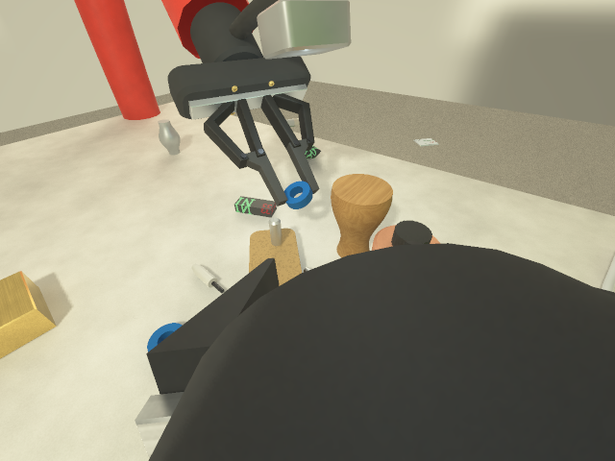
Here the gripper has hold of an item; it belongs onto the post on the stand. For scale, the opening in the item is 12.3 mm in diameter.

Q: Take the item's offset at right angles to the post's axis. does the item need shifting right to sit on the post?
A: no
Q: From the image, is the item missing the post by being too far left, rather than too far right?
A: No
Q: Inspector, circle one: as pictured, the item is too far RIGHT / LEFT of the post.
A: Right
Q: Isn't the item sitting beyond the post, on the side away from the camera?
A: Yes
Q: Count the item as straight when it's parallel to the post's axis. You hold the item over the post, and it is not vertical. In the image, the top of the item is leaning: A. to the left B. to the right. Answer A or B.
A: A
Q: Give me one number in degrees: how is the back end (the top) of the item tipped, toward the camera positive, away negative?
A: +13°
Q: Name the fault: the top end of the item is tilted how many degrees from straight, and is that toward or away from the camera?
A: 13 degrees toward the camera
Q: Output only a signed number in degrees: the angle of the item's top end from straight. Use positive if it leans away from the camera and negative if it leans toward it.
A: -13
